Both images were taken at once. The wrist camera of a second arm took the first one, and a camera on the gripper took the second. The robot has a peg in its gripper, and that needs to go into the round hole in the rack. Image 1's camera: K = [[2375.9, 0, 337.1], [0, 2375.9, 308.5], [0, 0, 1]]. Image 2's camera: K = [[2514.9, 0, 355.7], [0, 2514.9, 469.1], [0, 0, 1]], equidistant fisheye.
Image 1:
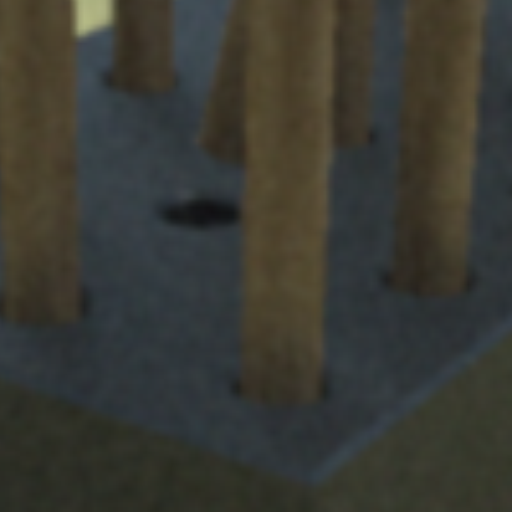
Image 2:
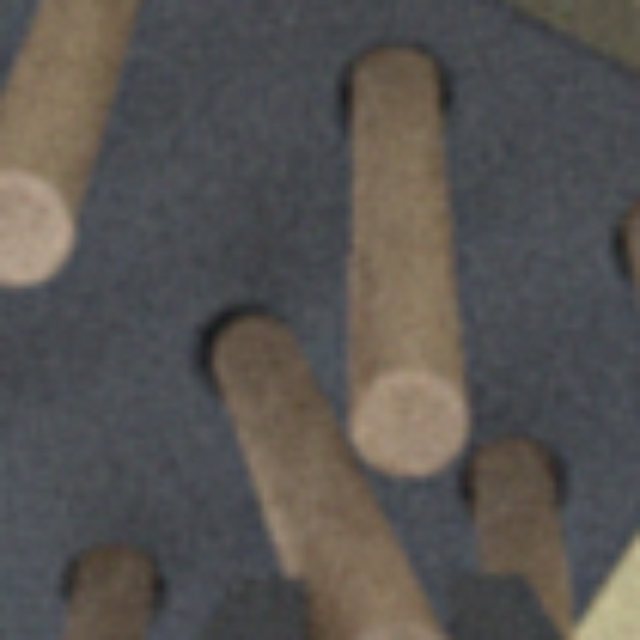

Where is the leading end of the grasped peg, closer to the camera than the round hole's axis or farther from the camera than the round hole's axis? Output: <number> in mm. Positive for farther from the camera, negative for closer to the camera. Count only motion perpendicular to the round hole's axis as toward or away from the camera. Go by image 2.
-3.0
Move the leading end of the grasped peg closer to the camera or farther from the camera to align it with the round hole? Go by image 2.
Farther
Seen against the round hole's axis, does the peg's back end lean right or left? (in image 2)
Right
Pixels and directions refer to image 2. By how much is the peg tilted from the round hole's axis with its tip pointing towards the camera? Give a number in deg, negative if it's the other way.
-12.4
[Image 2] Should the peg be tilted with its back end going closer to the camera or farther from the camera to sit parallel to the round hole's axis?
Farther
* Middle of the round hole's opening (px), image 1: x=202, y=208
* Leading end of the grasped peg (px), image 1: x=232, y=147
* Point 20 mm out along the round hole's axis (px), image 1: x=204, y=9
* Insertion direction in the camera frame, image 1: [-0.04, 0.90, 0.44]
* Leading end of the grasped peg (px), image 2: x=257, y=358
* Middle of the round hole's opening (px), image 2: x=247, y=355
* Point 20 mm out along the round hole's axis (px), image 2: x=236, y=467
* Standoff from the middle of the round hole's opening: 6.9 mm
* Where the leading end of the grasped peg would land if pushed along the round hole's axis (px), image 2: x=260, y=322
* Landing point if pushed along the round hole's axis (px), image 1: x=231, y=214
